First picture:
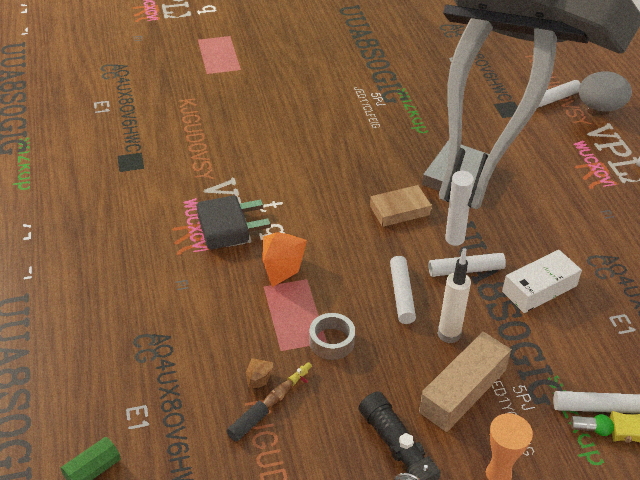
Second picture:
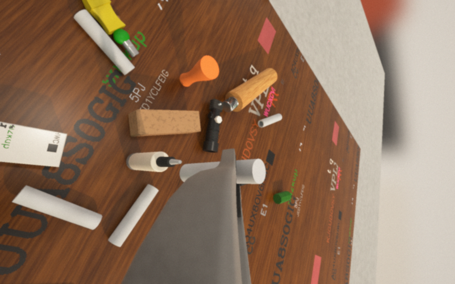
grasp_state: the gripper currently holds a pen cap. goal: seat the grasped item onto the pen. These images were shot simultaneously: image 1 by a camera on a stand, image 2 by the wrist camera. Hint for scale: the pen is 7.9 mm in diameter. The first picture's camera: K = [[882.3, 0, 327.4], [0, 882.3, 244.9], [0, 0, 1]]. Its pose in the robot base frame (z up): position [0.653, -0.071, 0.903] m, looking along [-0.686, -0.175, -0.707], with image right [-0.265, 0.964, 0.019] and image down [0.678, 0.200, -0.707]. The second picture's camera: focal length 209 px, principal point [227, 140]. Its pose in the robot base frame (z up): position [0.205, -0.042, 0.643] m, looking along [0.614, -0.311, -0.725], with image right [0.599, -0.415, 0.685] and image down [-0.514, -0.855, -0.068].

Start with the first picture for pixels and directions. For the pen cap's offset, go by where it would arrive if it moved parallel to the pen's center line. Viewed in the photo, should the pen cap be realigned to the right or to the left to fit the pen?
Right

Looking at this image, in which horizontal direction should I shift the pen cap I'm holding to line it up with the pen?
To the right.

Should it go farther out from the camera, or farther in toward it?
Farther in toward the camera, 2.8 mm.

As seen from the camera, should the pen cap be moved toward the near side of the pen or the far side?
near

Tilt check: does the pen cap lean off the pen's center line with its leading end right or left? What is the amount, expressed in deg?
right, 1°

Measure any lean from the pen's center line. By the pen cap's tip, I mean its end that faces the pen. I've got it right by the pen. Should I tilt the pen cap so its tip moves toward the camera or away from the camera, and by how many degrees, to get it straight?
Tip toward the camera, 7°

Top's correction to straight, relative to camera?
7° away from the camera.
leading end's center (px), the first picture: [455, 238]
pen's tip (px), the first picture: [464, 249]
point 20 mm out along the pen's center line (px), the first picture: [468, 226]
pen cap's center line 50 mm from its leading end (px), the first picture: [462, 183]
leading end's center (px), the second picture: [186, 173]
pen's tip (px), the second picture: [180, 161]
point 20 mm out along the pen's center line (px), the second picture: [197, 162]
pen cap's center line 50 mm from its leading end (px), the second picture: [252, 171]
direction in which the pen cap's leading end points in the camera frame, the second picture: [-0.76, 0.12, 0.64]
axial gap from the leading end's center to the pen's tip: 5.4 mm
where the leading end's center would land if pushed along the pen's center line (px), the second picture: [182, 172]
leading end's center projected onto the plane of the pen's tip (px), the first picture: [453, 244]

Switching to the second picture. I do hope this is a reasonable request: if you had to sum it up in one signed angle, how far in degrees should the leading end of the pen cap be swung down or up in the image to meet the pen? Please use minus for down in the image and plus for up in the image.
+4°

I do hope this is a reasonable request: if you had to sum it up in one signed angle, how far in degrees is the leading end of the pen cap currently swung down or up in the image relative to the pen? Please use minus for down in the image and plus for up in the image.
-4°

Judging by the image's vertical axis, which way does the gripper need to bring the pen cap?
Up

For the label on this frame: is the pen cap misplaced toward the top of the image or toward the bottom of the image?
Bottom
